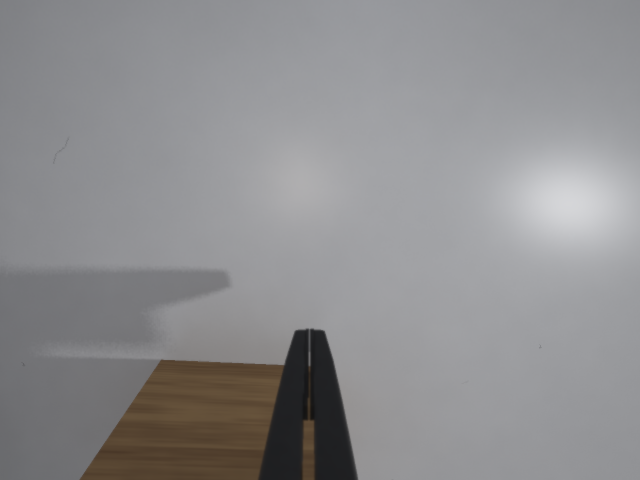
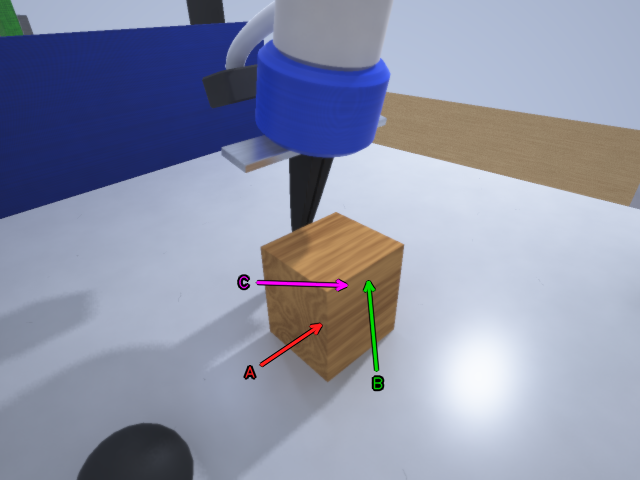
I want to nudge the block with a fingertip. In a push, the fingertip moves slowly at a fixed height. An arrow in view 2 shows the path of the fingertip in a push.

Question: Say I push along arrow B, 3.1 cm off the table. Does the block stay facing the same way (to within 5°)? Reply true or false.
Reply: false
